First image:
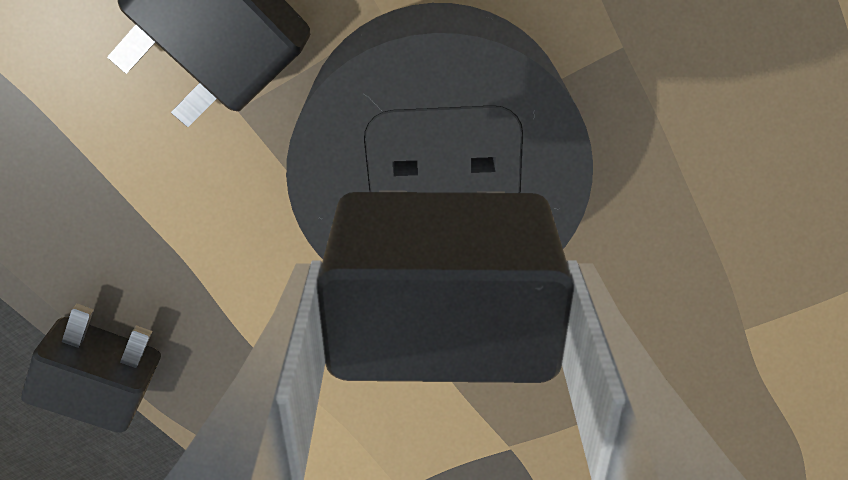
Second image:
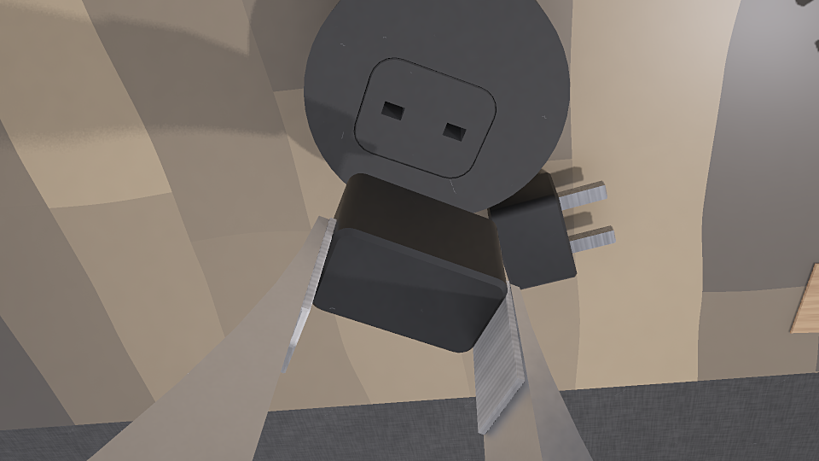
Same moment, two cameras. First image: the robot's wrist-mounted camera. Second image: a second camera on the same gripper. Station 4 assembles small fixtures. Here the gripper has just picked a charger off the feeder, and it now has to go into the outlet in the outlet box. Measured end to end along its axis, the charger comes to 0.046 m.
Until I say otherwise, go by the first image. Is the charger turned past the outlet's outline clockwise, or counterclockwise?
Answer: clockwise
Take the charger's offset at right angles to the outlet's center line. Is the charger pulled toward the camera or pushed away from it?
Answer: pulled
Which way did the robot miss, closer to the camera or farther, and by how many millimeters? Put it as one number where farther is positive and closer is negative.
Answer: -9.7 mm
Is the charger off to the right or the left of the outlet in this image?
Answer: The left
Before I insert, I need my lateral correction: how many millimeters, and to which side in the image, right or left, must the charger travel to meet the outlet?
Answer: 1.1 mm, right
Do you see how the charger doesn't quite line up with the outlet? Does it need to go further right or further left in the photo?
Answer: It needs to go further right.
